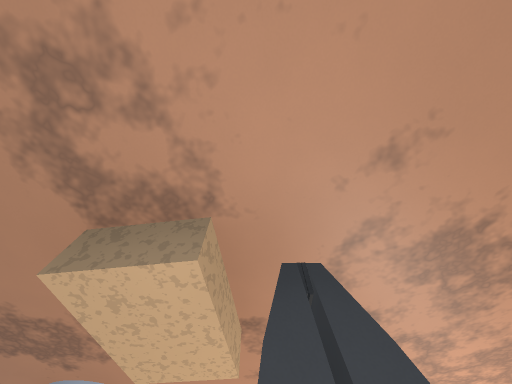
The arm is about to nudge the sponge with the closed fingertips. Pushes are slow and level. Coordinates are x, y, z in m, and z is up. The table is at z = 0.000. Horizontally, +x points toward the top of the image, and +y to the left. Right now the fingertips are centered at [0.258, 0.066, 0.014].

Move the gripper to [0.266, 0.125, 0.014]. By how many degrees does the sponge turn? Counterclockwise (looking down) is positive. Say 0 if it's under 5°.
26

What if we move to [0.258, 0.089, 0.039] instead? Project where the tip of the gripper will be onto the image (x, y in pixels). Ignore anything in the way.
[247, 326]
